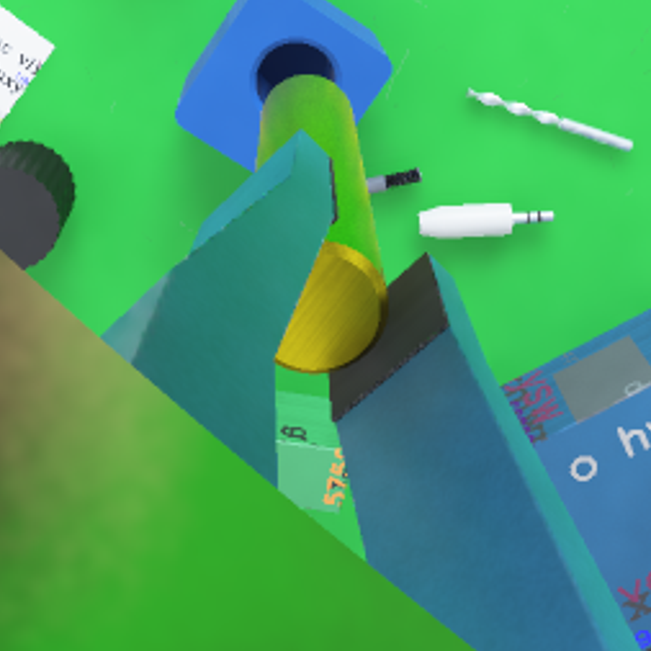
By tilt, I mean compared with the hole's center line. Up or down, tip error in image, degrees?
Up 2°
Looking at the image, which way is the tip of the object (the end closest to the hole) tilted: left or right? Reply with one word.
right
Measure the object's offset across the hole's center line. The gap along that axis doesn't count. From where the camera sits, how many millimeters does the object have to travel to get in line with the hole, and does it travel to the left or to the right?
1 mm, to the left
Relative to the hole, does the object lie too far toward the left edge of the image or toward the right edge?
It lies too far toward the right edge.
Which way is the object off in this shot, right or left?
It's off to the right.
